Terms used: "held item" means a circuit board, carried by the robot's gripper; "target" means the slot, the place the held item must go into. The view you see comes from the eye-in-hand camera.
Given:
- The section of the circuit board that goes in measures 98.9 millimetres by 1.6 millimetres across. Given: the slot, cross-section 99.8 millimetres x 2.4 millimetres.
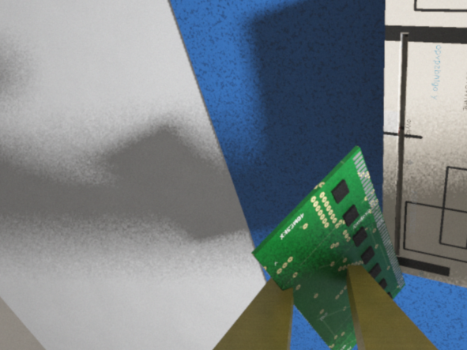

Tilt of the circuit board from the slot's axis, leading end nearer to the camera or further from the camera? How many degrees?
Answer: 31 deg nearer
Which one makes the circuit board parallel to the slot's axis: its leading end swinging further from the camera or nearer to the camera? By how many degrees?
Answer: 31 deg further
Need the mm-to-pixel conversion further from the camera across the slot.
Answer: 2.1
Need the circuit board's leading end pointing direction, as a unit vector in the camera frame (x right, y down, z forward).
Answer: [0.68, -0.68, 0.28]
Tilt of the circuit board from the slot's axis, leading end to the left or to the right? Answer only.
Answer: right
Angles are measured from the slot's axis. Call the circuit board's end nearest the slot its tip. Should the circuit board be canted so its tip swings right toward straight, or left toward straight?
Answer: Left
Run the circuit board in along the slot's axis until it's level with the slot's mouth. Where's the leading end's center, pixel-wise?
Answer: x=398, y=201
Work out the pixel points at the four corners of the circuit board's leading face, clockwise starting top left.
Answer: x=358, y=150, x=362, y=152, x=405, y=281, x=402, y=279
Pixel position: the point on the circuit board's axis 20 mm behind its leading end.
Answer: x=352, y=266
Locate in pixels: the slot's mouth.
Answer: x=399, y=160
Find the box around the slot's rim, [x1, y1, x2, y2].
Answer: [394, 38, 407, 253]
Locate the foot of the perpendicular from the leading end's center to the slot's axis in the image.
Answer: x=386, y=185
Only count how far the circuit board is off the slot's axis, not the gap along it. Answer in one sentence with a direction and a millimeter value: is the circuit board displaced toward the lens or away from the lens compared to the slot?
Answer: It is displaced 18.8 mm away from the lens.
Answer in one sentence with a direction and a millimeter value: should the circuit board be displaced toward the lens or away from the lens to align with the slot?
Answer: It should be displaced 18.8 mm toward the lens.
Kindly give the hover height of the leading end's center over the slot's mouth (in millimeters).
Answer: 19.3
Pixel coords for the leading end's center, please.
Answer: x=386, y=228
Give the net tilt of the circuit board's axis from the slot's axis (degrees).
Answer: 34
